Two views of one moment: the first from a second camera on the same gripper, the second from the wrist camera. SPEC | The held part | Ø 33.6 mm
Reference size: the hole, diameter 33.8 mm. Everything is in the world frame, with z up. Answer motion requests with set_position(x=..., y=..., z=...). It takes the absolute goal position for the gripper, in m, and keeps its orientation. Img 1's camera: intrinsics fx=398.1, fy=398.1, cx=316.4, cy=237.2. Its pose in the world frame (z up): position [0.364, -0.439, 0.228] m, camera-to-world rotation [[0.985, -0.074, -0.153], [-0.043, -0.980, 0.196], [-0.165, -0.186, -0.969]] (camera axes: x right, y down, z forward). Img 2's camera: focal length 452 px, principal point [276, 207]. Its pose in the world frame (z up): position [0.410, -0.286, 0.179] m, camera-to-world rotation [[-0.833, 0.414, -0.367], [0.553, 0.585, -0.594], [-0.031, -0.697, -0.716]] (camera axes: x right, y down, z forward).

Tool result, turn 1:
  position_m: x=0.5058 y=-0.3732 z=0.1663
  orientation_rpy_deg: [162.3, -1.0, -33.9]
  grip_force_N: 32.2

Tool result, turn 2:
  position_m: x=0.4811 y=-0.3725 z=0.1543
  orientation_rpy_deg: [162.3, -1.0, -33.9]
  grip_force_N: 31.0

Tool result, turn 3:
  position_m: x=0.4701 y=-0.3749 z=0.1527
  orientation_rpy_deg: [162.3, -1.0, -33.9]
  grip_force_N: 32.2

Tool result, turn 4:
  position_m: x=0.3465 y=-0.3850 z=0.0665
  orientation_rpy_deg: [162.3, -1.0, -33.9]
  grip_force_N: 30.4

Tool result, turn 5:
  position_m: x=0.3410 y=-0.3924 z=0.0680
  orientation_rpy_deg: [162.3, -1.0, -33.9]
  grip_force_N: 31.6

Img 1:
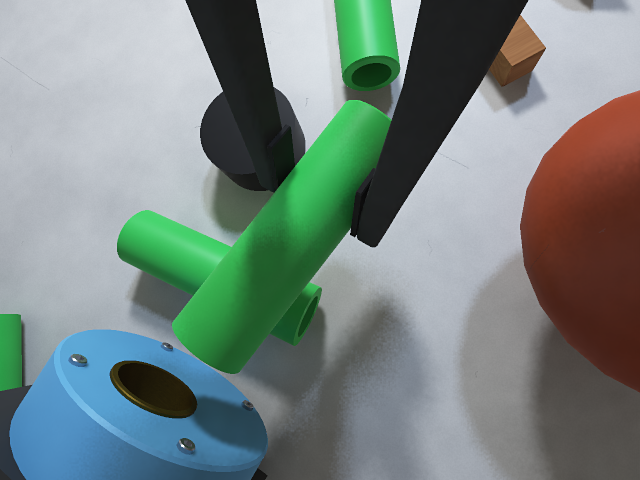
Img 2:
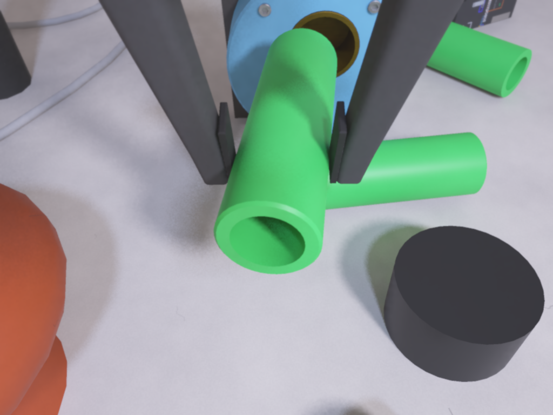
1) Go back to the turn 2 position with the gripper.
set_position(x=0.4811, y=-0.3725, z=0.1543)
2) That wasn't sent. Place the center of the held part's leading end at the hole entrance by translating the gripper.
set_position(x=0.3152, y=-0.4087, z=0.0610)
